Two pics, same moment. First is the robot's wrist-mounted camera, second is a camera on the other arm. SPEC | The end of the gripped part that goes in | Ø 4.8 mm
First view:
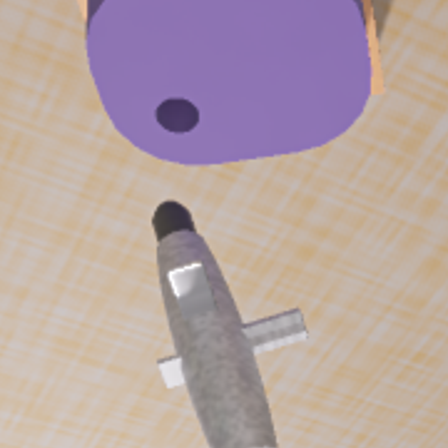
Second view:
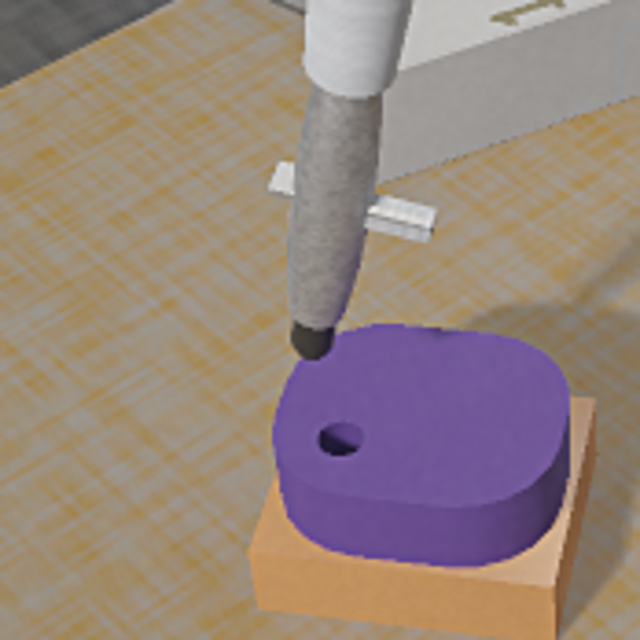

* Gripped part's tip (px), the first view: (168, 210)
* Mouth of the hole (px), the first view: (177, 115)
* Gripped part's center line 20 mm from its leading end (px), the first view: (207, 331)
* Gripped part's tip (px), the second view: (311, 350)
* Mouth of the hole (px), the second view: (341, 439)
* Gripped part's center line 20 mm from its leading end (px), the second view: (329, 220)
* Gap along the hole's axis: 15.0 mm
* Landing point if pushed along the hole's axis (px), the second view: (324, 446)
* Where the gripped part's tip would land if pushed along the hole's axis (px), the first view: (167, 126)
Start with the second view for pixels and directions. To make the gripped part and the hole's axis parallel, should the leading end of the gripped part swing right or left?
Right
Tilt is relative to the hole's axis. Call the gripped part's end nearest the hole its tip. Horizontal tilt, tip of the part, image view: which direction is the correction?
Right
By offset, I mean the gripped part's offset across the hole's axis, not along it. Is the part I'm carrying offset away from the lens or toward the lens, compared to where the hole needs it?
It's offset toward the lens.
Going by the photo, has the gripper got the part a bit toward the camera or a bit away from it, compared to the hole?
A bit toward the camera, 0.8 mm.
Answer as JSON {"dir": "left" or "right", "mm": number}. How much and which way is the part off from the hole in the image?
{"dir": "left", "mm": 2.0}
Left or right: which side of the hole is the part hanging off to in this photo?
left
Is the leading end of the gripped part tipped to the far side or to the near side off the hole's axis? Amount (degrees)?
Far side, 6°
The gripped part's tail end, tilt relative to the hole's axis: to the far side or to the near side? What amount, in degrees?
Near side, 6°
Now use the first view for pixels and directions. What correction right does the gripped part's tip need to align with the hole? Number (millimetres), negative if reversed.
1.2
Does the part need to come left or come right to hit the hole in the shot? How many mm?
Right, 1.2 mm
